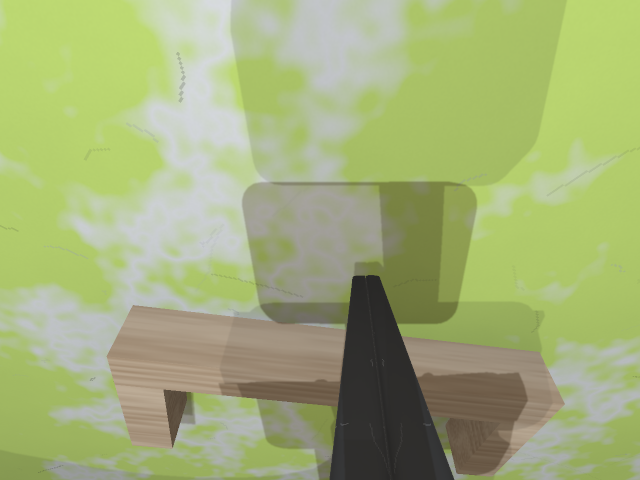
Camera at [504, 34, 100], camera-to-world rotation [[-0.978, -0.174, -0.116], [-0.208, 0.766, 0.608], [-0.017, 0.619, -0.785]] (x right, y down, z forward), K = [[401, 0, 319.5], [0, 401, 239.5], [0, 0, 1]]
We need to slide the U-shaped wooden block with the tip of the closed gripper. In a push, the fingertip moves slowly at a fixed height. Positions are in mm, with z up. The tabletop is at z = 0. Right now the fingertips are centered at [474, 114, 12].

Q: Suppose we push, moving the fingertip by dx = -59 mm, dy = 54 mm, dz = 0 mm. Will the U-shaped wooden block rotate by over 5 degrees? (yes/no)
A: yes
